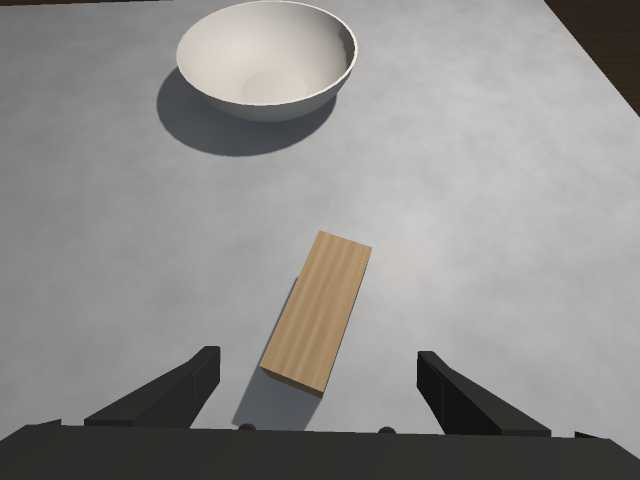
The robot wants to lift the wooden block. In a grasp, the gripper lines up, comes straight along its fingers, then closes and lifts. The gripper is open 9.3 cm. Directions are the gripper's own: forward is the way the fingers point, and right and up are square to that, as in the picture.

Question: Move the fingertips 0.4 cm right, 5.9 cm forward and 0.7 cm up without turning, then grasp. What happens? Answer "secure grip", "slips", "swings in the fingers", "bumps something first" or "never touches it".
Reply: never touches it

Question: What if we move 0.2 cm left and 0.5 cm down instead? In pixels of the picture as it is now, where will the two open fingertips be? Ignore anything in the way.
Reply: (215, 375) and (411, 380)

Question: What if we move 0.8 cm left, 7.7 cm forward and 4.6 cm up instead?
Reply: (243, 258) and (375, 261)

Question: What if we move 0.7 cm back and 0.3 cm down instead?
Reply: (215, 376) and (420, 381)

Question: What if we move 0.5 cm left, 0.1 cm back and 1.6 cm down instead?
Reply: (208, 398) and (406, 403)

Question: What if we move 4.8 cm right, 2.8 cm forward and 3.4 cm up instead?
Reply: (322, 287) and (489, 291)

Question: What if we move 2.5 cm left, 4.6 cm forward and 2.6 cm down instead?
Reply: (200, 379) and (353, 382)

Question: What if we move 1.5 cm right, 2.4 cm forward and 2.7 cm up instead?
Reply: (262, 299) and (433, 302)
